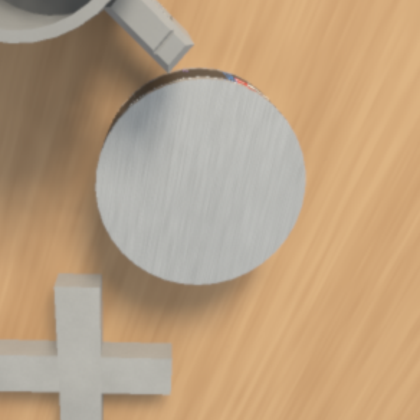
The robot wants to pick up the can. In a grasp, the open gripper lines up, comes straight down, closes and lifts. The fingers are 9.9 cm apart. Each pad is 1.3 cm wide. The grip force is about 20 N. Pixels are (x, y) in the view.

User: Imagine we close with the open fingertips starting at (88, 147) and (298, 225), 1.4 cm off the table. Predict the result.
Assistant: It's held firmly, and lifts cleanly.
